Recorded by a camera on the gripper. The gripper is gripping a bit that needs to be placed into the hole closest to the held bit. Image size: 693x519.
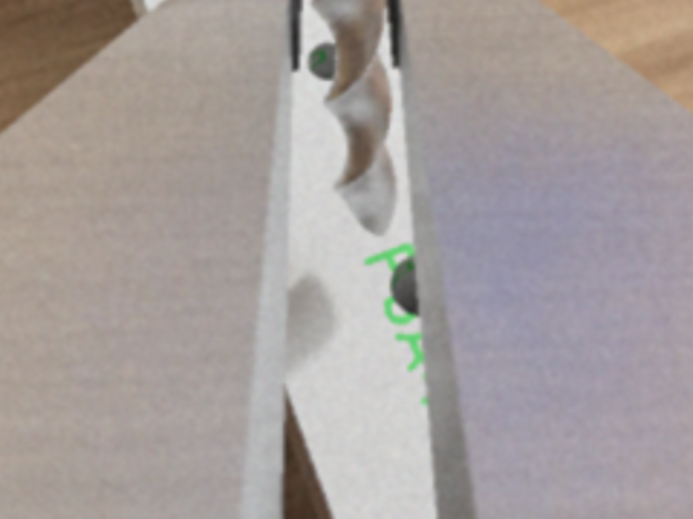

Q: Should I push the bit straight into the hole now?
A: Not yet. Swing the bit's top 3° right and 6° closer to the camera, pivoting on its leading end. Shift the bit 6.5 mm right and 5.7 mm closer to the camera. Then push it straight in.
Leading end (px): (367, 211)
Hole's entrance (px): (422, 285)
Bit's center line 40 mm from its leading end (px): (349, 13)
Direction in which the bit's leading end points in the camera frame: [0.04, 0.63, 0.77]
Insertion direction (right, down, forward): [0.00, 0.54, 0.84]

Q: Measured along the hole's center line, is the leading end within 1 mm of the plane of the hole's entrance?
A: No
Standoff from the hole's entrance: 7.6 mm
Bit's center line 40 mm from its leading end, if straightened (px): (366, 52)
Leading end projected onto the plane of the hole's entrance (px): (367, 235)
